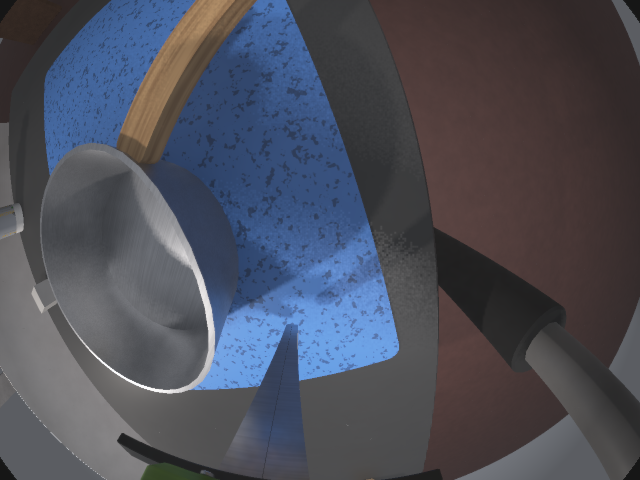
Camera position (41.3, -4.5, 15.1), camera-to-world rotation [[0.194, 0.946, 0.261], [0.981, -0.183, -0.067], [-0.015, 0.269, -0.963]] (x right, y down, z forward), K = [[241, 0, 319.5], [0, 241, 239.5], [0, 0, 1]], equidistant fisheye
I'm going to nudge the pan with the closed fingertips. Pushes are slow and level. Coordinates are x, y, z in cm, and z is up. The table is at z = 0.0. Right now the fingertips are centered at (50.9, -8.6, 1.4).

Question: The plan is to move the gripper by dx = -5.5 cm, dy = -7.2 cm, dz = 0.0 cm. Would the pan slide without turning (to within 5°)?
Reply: Yes.

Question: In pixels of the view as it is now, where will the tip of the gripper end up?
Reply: (178, 271)
